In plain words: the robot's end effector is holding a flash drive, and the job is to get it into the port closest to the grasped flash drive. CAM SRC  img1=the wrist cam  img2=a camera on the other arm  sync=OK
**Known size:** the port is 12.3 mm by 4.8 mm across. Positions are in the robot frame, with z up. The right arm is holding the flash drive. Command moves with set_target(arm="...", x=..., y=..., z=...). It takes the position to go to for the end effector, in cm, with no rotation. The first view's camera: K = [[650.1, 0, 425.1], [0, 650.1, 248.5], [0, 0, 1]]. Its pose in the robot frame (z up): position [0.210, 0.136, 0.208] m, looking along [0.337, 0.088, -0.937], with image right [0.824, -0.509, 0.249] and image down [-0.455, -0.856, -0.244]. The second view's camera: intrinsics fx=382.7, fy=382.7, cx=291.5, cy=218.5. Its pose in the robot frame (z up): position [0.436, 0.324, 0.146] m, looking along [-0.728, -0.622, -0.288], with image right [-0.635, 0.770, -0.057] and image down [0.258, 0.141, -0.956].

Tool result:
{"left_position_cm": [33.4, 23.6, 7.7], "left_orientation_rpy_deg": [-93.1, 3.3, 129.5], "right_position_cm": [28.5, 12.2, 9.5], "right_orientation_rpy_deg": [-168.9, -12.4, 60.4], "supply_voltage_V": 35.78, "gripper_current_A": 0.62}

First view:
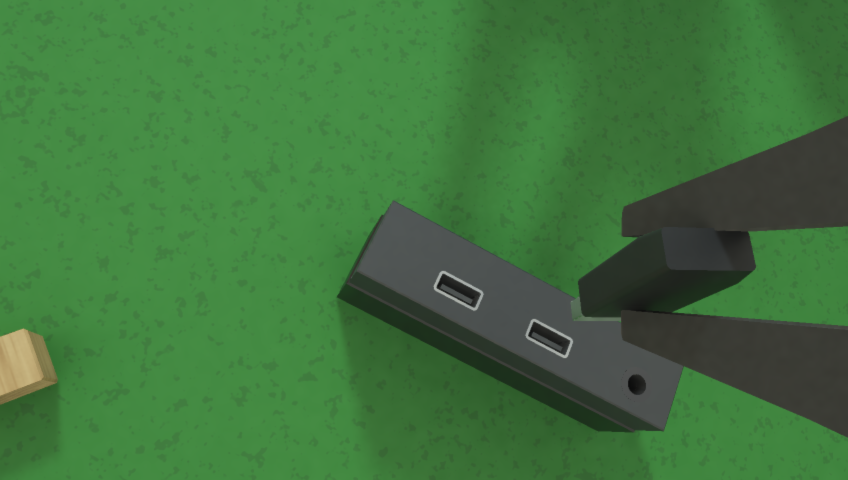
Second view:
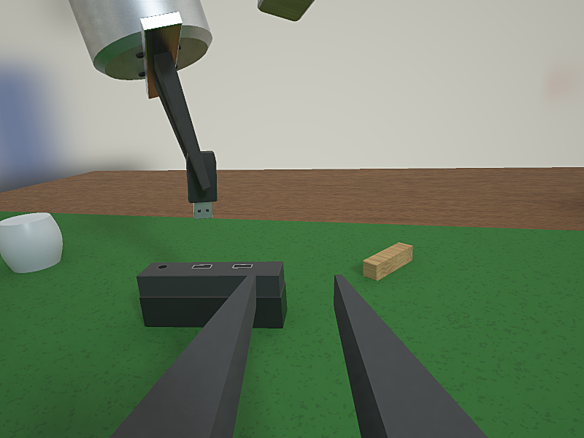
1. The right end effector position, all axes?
[28.5, 12.2, 9.5]
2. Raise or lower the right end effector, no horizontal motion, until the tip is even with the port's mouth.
set_target(arm="right", x=28.5, y=12.2, z=5.9)
